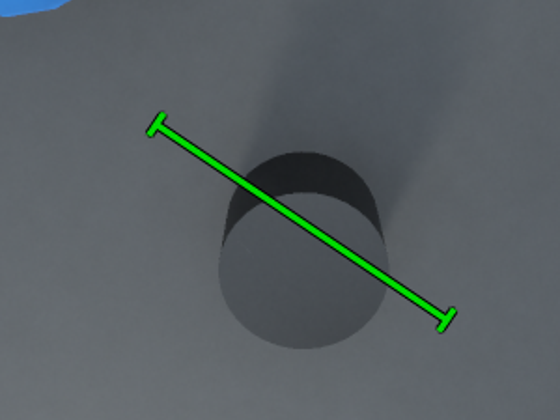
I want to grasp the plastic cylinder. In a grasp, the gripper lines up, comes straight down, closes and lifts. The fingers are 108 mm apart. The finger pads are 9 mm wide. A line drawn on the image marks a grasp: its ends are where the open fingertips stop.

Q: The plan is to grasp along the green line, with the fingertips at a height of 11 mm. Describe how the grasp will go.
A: It's held firmly, and lifts cleanly.
